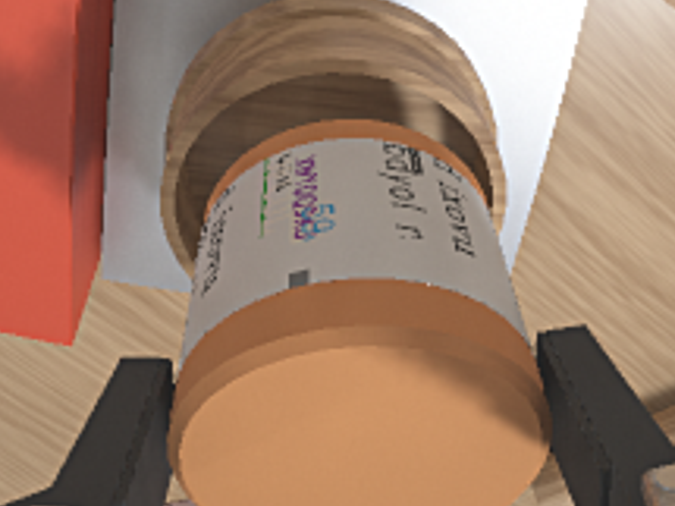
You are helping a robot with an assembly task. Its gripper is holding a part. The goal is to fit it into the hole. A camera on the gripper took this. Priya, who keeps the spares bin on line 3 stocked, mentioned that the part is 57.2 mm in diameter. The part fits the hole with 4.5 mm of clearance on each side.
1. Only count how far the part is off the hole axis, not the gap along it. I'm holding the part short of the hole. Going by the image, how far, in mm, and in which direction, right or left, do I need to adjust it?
2.2 mm, left
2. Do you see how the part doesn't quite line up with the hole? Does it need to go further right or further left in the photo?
It needs to go further left.
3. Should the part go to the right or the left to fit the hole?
It should go to the left.
